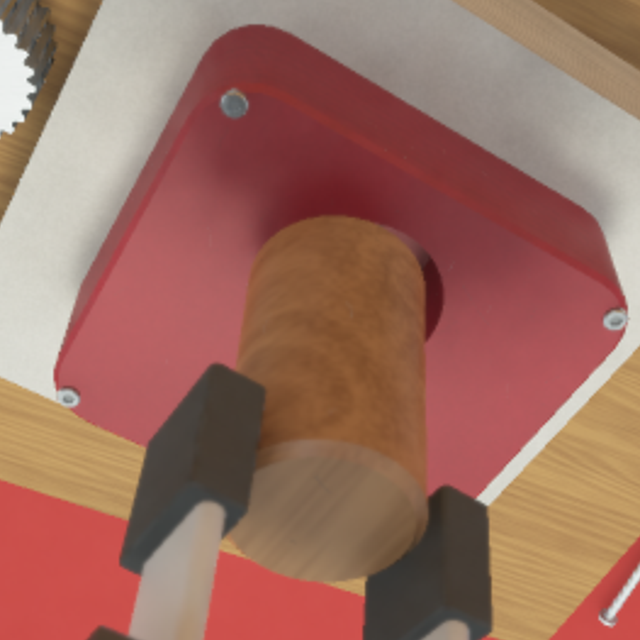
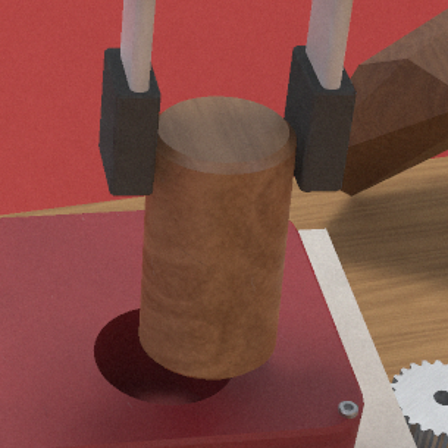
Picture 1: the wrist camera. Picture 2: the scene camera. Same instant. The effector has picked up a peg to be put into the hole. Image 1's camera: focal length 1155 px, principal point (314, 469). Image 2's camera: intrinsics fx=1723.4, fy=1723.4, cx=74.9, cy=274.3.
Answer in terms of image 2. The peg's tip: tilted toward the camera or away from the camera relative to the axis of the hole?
Toward

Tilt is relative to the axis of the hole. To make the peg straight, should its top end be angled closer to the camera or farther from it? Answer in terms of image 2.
It should be angled closer to the camera.

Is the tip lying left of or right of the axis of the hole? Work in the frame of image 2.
Right

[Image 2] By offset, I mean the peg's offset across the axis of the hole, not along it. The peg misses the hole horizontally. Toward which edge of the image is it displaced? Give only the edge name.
right

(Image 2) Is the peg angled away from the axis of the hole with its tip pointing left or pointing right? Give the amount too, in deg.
Right, 3°

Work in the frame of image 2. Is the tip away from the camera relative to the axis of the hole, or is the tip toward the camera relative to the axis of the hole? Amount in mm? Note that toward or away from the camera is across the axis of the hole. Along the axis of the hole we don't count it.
Toward, 3.4 mm

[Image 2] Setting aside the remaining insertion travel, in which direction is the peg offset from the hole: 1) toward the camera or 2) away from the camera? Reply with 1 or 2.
1
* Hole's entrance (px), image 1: (355, 300)
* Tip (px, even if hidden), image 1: (336, 284)
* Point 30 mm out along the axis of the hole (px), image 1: (357, 398)
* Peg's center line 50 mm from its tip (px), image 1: (322, 495)
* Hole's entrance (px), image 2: (164, 354)
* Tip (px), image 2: (206, 341)
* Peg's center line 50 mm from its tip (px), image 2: (221, 150)
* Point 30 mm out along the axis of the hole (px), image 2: (177, 255)
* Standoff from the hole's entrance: 8.7 mm
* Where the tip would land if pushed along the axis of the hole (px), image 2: (202, 369)
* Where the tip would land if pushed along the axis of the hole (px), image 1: (336, 258)

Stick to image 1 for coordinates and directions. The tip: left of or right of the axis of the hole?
Left

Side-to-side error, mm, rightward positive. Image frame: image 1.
-3.5 mm
